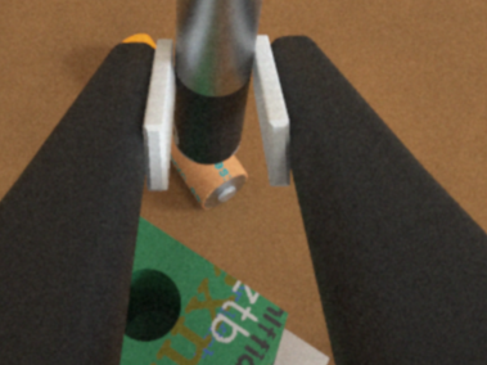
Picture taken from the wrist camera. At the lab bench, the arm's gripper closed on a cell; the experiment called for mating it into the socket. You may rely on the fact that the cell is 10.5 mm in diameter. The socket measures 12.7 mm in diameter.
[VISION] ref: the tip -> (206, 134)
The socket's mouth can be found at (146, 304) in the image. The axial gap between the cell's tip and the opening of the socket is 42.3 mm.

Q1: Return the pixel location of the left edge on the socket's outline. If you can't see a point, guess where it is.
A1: (111, 307)
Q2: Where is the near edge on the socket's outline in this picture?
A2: (148, 341)
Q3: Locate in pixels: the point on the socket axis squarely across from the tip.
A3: (131, 218)
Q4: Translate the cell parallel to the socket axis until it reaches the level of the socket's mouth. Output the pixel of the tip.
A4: (206, 233)
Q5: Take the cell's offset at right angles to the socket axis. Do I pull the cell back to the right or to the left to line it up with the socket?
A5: left
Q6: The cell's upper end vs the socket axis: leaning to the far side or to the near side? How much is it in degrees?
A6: far side, 2 deg
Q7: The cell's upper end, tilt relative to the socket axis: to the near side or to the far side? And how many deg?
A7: far side, 2 deg
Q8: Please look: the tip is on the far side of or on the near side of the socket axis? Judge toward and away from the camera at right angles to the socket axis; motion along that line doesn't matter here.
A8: far side
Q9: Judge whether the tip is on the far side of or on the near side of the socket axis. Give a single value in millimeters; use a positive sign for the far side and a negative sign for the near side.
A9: 12
